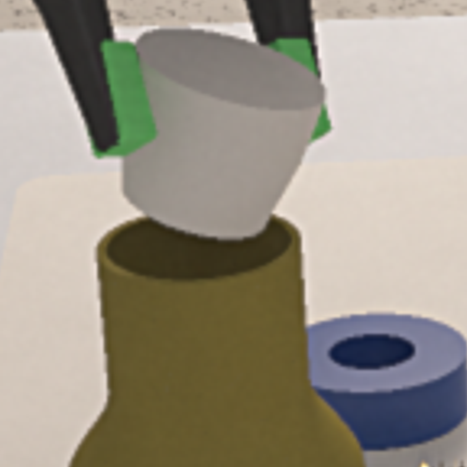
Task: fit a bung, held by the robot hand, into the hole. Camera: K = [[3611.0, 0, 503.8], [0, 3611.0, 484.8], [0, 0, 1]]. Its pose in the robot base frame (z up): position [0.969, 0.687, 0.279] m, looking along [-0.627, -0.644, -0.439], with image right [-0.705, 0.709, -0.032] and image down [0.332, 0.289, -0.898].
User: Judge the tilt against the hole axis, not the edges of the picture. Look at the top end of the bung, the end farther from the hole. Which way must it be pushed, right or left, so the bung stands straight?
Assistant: Left
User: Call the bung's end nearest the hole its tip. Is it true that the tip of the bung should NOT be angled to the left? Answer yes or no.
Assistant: yes
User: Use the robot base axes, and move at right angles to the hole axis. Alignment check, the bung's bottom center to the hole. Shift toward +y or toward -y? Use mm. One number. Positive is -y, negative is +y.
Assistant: +0.4
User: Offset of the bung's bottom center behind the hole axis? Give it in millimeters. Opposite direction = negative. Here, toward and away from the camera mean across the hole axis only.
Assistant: -0.8
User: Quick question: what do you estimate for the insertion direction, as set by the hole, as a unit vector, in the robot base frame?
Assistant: [0.00, 0.00, -1.00]
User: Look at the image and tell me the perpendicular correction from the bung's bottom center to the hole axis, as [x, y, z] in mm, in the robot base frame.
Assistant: [-0.8, -0.4, 0.0]
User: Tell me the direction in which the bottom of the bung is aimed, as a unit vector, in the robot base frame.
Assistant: [0.23, -0.21, -0.95]
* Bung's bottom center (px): (193, 205)
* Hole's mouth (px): (198, 243)
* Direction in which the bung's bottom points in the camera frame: [-0.28, 0.87, 0.41]
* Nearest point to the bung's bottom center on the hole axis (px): (195, 202)
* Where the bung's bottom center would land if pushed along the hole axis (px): (196, 246)
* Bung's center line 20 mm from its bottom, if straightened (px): (184, 81)
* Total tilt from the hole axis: 18°
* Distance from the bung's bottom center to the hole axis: 0.9 mm
